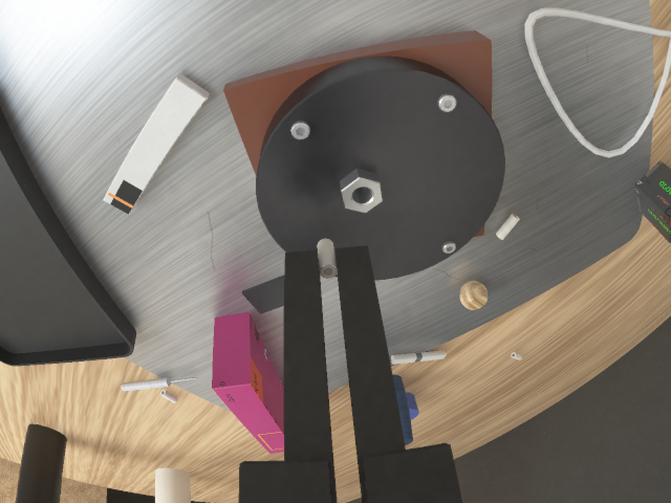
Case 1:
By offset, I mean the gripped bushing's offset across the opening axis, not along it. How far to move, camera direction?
14.2 mm toward the camera.
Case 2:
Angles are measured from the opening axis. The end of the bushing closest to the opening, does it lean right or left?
It leans left.
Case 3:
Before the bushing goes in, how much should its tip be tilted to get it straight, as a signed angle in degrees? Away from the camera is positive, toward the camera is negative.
-11°
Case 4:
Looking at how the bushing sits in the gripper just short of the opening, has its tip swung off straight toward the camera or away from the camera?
Its tip has swung 11° away from the camera.
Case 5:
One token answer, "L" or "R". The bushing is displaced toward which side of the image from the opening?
L
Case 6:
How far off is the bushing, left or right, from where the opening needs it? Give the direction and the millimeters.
17.3 mm left
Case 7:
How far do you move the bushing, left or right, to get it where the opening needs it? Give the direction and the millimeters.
17.3 mm right
